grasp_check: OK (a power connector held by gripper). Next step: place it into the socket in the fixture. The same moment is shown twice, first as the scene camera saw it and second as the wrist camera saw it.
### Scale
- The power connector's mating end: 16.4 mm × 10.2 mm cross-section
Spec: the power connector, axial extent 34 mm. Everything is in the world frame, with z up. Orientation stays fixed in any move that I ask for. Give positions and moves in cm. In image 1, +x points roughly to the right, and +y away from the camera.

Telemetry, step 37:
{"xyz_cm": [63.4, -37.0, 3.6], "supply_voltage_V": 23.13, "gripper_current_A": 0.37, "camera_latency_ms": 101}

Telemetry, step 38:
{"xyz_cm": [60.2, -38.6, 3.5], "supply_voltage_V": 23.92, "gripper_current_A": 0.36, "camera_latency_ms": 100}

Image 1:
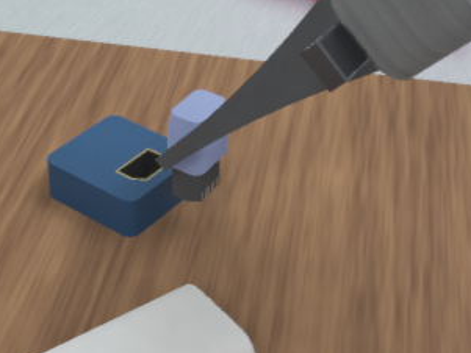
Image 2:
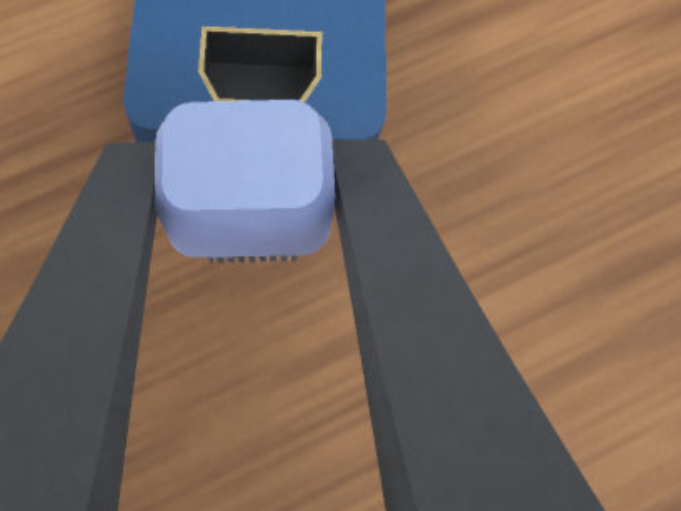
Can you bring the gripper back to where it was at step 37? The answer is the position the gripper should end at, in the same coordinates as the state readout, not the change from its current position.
[63.4, -37.0, 3.6]
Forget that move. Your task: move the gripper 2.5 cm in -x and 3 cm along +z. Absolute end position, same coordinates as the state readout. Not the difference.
[57.7, -38.6, 6.5]
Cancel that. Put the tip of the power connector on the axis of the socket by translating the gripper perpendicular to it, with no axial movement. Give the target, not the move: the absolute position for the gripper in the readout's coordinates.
[58.4, -37.1, 3.5]
